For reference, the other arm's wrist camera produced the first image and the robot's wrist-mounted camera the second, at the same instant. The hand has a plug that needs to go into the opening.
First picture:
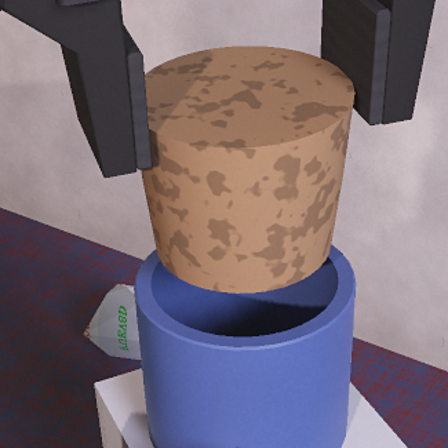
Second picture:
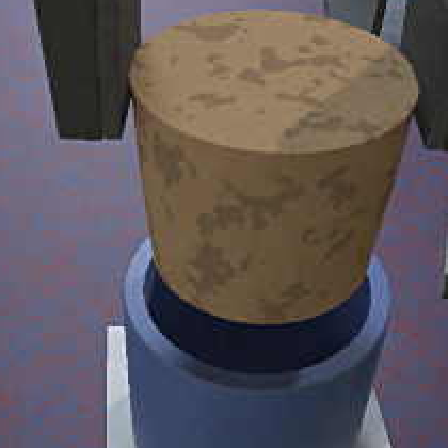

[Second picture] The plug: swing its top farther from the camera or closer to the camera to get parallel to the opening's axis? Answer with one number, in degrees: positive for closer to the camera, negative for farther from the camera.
1
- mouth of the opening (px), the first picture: (243, 278)
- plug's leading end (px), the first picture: (243, 240)
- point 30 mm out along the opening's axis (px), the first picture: (240, 127)
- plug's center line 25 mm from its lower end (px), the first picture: (241, 110)
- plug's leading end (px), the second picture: (261, 245)
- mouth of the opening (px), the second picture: (257, 285)
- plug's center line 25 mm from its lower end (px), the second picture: (273, 92)
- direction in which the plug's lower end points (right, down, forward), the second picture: [-0.03, 0.90, 0.43]
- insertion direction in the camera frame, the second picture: [-0.02, 0.89, 0.45]
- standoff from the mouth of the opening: 8 mm
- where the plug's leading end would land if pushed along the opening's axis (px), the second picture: (257, 286)
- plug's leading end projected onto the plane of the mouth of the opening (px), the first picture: (243, 278)
